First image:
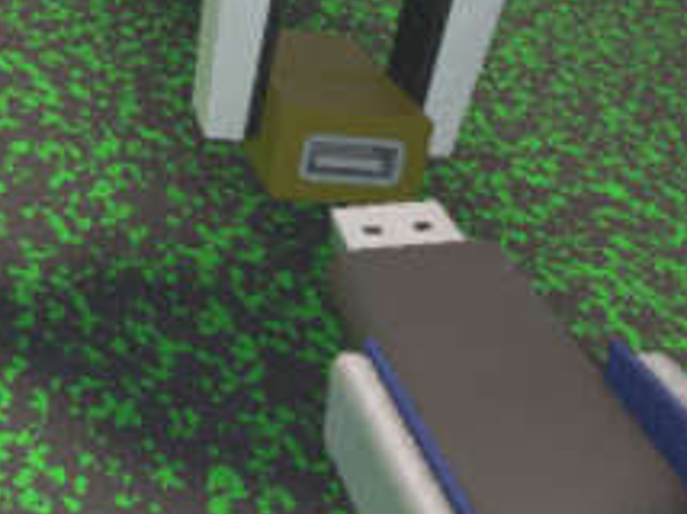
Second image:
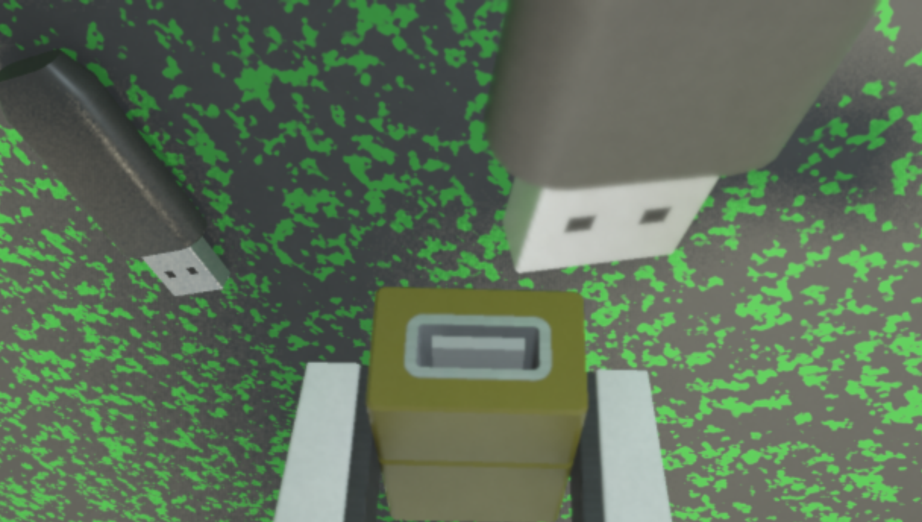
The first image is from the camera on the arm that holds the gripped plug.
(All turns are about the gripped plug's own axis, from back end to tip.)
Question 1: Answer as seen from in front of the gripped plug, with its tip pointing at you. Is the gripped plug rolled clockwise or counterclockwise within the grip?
Clockwise

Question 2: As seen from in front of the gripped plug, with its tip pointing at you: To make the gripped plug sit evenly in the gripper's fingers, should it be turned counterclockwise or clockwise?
Counterclockwise

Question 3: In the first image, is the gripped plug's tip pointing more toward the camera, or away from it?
Away

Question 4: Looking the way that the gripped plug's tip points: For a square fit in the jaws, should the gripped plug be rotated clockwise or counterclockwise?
Clockwise
